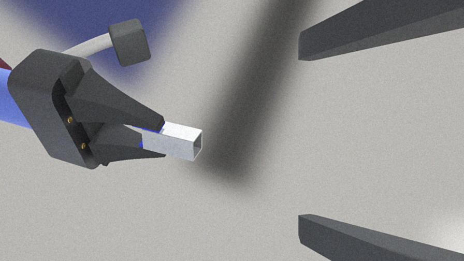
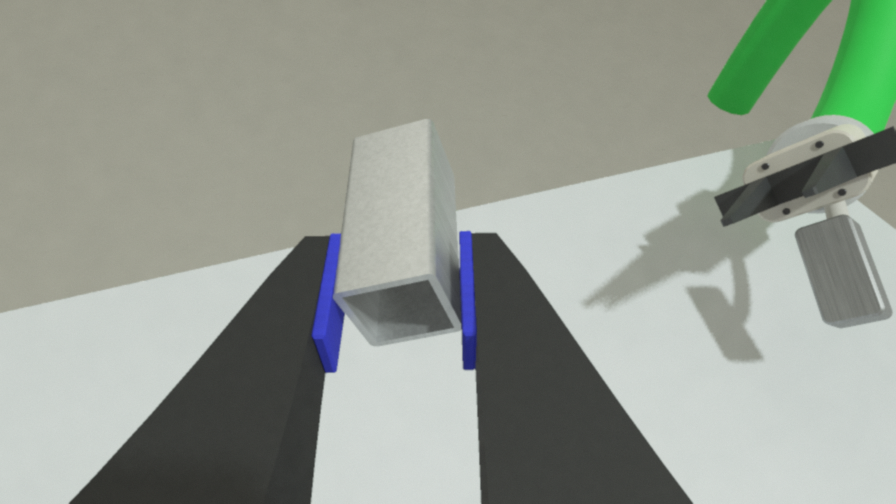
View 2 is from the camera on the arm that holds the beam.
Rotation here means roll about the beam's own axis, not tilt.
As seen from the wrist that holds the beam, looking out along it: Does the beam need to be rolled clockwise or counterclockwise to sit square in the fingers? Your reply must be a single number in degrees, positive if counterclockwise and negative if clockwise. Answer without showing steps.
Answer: -15.6

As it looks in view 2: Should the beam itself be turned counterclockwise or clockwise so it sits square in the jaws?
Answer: clockwise
